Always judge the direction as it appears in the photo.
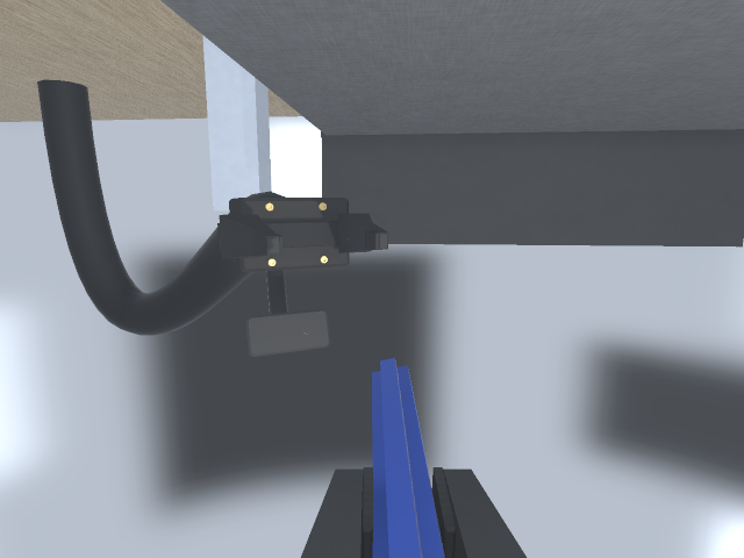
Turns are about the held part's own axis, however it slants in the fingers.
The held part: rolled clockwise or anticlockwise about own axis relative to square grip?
anticlockwise
